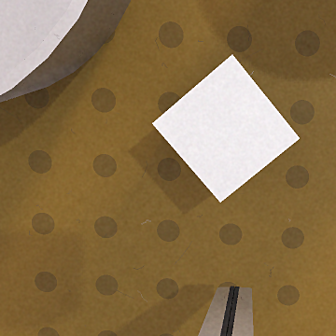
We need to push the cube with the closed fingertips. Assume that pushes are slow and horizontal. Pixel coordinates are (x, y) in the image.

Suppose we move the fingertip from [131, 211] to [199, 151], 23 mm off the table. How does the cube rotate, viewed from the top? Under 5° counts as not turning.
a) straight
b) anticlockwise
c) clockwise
a
